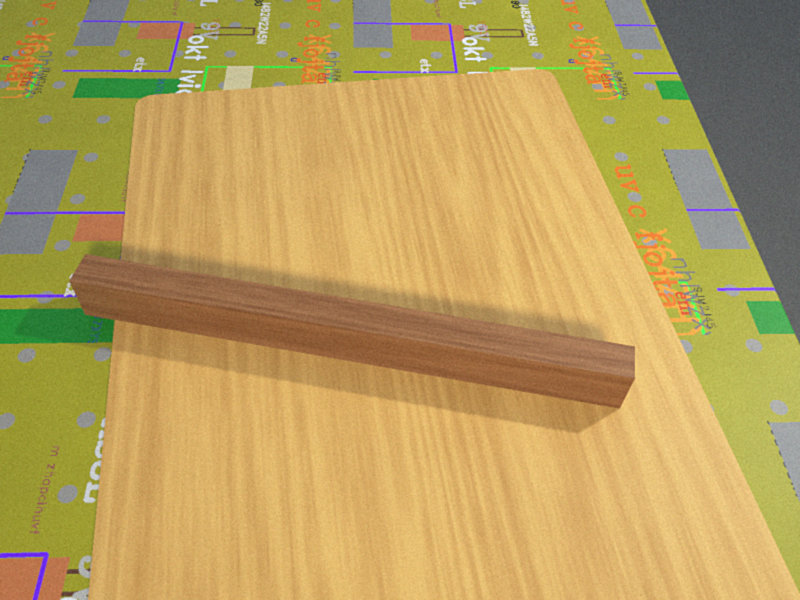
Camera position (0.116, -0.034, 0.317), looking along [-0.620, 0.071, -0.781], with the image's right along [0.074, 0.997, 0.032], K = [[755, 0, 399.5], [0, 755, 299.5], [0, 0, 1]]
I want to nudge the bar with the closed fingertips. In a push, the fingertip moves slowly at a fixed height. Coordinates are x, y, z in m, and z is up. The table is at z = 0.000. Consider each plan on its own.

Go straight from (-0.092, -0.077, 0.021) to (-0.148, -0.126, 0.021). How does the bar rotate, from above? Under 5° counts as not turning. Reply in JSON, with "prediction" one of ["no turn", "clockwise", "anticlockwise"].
{"prediction": "clockwise"}

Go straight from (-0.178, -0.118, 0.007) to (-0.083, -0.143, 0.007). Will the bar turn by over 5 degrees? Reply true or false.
true

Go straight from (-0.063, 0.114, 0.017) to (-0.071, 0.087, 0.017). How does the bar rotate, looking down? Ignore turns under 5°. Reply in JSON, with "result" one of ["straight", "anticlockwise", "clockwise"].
{"result": "straight"}

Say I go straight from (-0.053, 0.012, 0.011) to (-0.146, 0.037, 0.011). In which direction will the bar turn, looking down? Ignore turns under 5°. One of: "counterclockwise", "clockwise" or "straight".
counterclockwise
